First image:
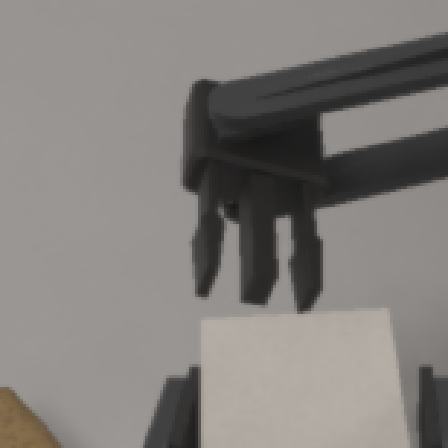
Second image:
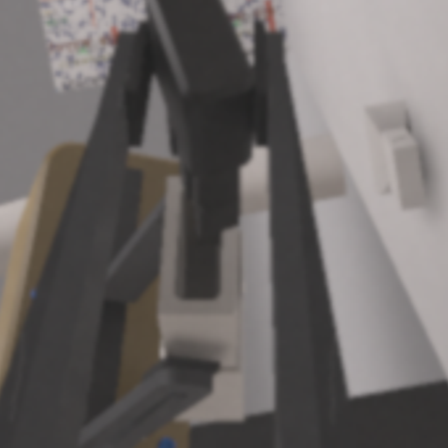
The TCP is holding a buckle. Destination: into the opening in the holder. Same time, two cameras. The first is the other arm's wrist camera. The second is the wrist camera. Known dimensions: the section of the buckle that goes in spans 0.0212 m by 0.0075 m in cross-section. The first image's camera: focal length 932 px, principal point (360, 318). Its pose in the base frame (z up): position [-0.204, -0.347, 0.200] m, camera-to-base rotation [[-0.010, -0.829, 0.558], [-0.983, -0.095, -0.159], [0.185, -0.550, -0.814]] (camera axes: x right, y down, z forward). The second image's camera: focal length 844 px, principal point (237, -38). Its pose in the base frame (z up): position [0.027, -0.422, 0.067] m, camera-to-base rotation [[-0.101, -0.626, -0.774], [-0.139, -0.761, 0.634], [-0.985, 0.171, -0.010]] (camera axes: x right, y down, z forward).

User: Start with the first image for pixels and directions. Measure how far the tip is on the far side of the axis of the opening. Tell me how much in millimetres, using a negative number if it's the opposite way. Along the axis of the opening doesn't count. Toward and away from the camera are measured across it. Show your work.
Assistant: The first image: tip at (259, 292), opening at (296, 342)
The second image: tip at (203, 185), opening at (199, 241)
Let g be the gap along the axis, d the offset away from the first image's camera, and s the offset to the right in the first image
s ≈ -5.1 mm
In the first image it looks 8.5 mm out along the axis: 0.79 g - 0.61 d - 0.01 s = 8.5
In the second image it looks 1.6 mm across the axis (right is positive): 0.99 d - 0.13 s = 1.6
Solving: g = 11.4 mm, d = 0.9 mm
So: 0.9
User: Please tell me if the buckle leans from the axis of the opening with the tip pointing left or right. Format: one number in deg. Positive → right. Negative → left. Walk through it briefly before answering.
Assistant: Tip at (259, 292)
30 mm back along its center line: (255, 168)
If it were straight, that would be at (253, 166)
The difference has a component of 1.5 px right
At about 5.58 px/mm, that's 1.5 / 5.58 = 0.3 mm
Its rear end leans asin(0.3 / 30) = 1° that way, so its tip points left
So: -1
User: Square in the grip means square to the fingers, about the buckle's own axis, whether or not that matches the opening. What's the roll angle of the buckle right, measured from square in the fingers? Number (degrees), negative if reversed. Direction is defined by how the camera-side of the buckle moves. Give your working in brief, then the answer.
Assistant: Across its tip, its midline runs from (201, 281) to (315, 302)
Square in the fingers, that would run from (199, 294) to (319, 289)
So it's rolled about 20° right
So: 20
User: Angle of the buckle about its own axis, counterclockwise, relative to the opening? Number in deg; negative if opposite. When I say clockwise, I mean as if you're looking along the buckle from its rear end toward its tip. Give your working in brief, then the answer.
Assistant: Across its tip, its midline runs from (201, 281) to (315, 302)
Matched to the opening, that would run from (199, 294) to (319, 289)
So it's rolled about 20° counterclockwise
So: 20
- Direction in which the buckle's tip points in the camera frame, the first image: [0.10, 0.76, -0.64]
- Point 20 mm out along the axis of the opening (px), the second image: (194, 187)
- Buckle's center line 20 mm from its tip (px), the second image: (200, 125)
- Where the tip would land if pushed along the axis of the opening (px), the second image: (205, 215)
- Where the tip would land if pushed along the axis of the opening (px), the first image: (262, 348)
